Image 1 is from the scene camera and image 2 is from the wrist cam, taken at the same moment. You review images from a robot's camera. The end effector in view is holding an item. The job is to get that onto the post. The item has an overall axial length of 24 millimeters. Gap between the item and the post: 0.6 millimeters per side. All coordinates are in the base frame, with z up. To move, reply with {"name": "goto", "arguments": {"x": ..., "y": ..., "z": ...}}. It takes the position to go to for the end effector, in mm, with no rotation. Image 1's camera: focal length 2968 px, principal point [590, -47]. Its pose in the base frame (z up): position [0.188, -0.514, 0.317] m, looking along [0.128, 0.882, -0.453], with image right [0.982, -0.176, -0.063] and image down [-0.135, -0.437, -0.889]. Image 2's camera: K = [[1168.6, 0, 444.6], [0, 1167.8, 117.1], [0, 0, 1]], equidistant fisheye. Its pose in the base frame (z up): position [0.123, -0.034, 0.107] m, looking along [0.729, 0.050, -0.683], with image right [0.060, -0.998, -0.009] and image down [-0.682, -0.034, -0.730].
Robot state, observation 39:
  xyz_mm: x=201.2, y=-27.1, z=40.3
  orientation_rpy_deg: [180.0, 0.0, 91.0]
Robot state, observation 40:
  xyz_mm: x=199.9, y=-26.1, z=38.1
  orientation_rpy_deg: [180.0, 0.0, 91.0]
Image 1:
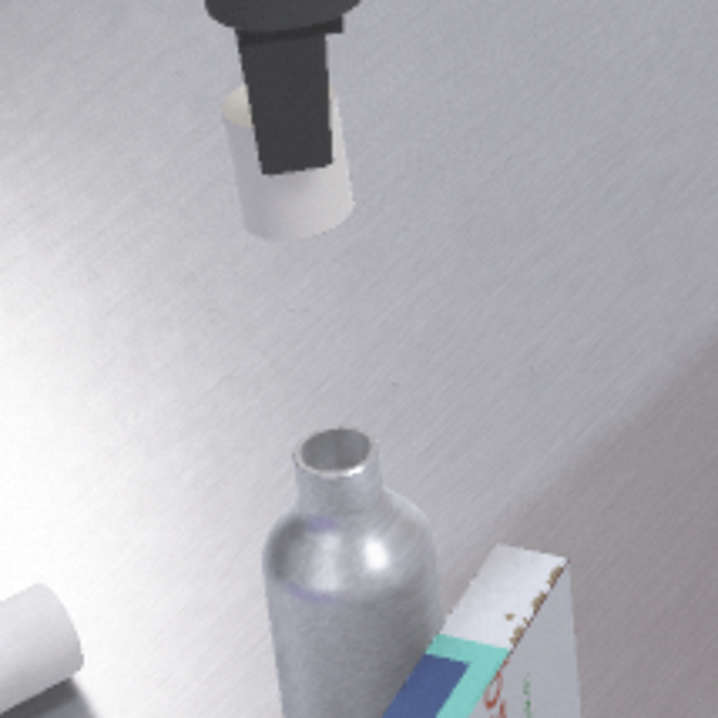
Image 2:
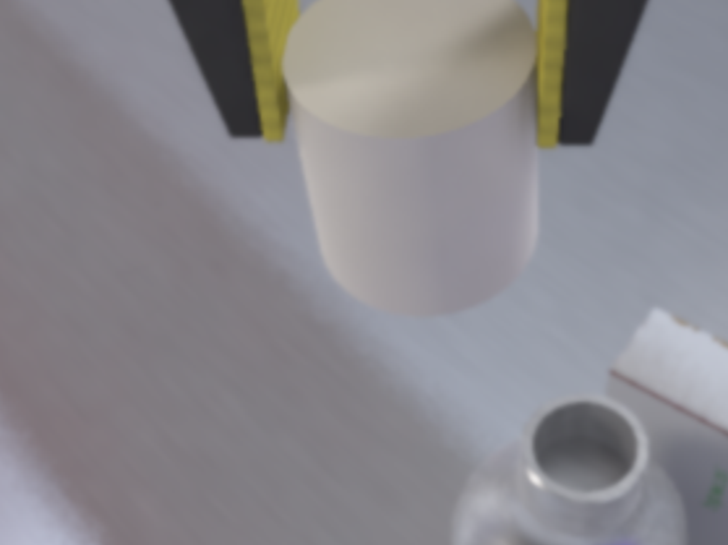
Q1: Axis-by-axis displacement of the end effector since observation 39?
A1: x=-1.3, y=1.0, z=-2.2

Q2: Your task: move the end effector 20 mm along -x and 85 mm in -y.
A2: {"name": "goto", "arguments": {"x": 179.9, "y": -111.1, "z": 38.1}}

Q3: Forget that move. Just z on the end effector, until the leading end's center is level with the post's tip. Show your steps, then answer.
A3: Now at x=199.9, y=-26.1, z=38.1
Move by x=0.0, y=0.0, z=-42.0
x: 199.9 + 0.0 = 199.9
y: -26.1 + 0.0 = -26.1
z: 38.1 - 42.0 = -3.9
Answer: {"name": "goto", "arguments": {"x": 199.9, "y": -26.1, "z": -3.9}}
